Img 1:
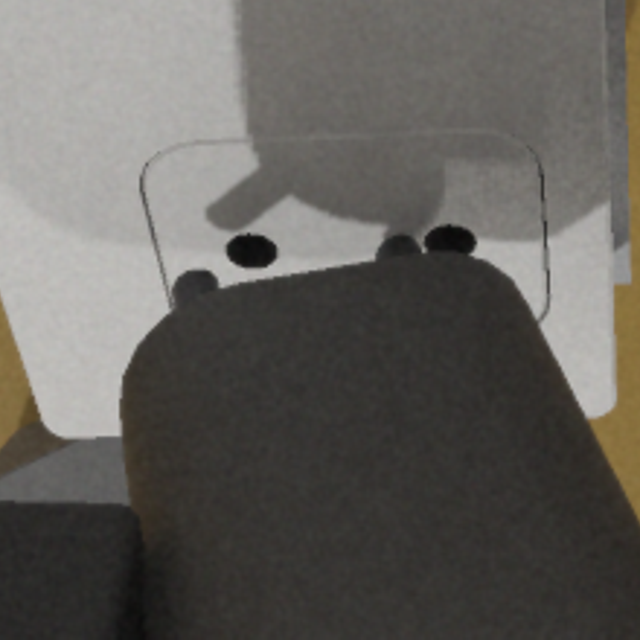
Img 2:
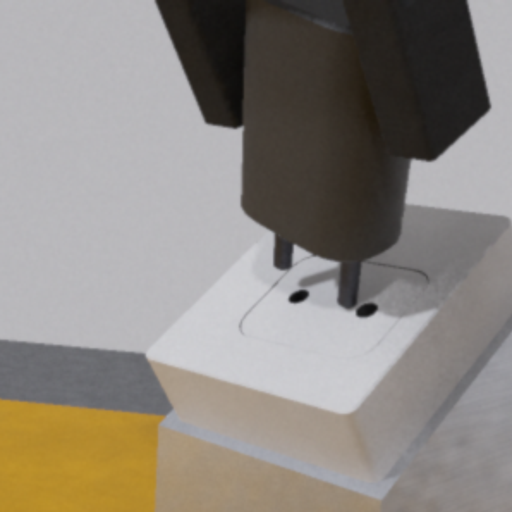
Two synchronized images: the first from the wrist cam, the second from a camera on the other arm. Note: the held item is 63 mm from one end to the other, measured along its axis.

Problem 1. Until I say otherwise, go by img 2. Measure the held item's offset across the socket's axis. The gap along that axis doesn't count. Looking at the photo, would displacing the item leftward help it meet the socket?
No

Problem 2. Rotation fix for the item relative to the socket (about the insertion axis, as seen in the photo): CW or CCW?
CCW

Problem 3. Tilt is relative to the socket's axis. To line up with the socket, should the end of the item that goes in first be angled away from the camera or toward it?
toward

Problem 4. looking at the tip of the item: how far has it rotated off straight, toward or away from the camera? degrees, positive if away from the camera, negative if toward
+4°

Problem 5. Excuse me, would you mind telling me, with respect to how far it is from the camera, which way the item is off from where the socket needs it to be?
Too far from the camera

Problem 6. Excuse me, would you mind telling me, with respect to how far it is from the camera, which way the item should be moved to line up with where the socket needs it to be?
Nearer the camera

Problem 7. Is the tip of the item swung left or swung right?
It's swung left.

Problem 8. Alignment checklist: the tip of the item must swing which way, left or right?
right
